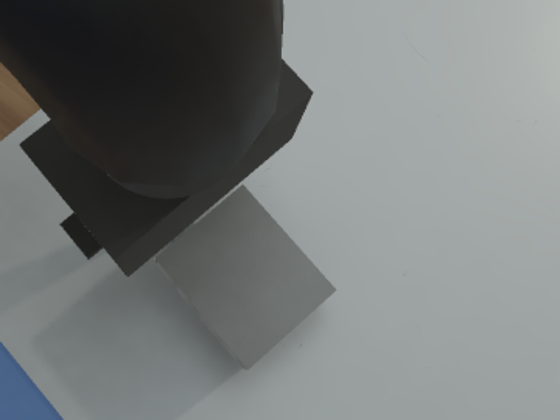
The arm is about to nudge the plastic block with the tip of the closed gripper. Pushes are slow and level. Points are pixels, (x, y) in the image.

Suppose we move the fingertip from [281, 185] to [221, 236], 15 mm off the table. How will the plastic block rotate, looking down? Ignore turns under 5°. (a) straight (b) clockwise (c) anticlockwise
c
